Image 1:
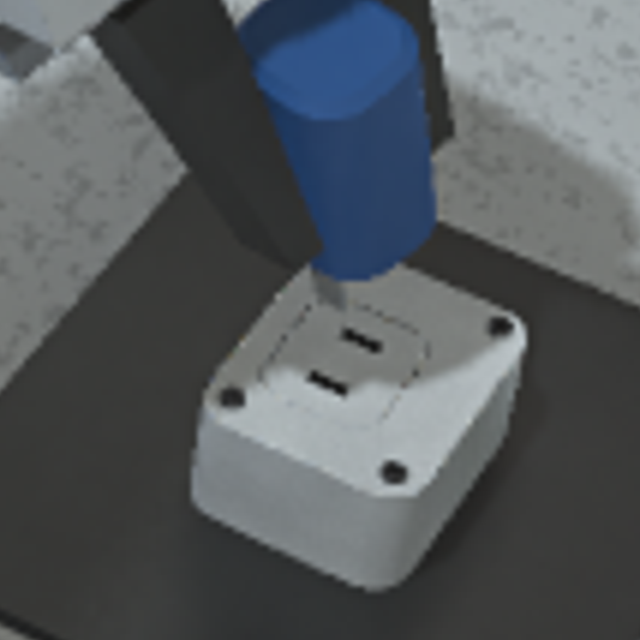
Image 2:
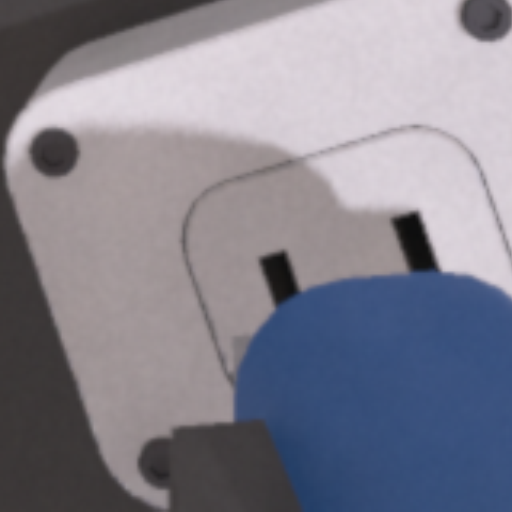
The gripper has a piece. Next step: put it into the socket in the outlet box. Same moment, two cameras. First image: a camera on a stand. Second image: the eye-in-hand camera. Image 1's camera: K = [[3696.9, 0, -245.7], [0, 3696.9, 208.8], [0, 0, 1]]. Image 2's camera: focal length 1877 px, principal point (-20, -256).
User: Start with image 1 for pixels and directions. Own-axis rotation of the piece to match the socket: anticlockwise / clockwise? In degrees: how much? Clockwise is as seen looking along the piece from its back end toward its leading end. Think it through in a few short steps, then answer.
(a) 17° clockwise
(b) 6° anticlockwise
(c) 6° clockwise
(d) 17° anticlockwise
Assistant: Across its leading end, its midline runs from (328, 304) to (387, 252)
Matched to the socket, that would run from (339, 310) to (376, 247)
So it's rolled about 17° clockwise
Answer: d
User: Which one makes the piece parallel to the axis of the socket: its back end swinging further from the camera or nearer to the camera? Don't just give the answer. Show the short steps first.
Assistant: If it were straight, the piece would be seen about 47° from end-on
It's seen about 35° from end-on
Its back end leans 47 - 35 = 12° nearer to the camera, so its leading end points further from the camera
Answer: further
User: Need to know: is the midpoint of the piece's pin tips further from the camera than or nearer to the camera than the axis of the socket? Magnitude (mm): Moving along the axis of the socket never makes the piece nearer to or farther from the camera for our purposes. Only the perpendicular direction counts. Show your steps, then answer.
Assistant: Image 1: leading end at (358, 278), socket at (344, 362)
Image 2: leading end at (315, 364), socket at (351, 273)
Let g be the gap along the axis, d the offset away from image 1's camera, and s the offset to the right in image 1
s ≈ -0.4 mm
In image 1 it looks 14.4 mm out along the axis: 0.71 g + 0.7 d = 14.4
In image 2 it looks -3.6 mm across the axis (right is positive): -0.83 d - 0.56 s = -3.6
Solving: g = 15.7 mm, d = 4.6 mm
Answer: further, 4.6 mm
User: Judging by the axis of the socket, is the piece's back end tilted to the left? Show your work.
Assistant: Leading end at (358, 278)
50 mm back along its center line: (330, 98)
If it were straight, that would be at (400, 54)
The difference has a component of 60.0 px to the left
At about 6.33 px/mm, that's 60.0 / 6.33 = 9.5 mm
Its back end leans asin(9.5 / 50) = 11° that way, so its leading end points to the right
Answer: yes
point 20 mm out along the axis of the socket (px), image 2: (357, 347)
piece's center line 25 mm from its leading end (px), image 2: (421, 492)
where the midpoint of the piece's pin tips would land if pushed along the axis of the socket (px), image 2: (314, 305)
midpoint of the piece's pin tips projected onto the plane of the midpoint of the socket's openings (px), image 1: (345, 343)
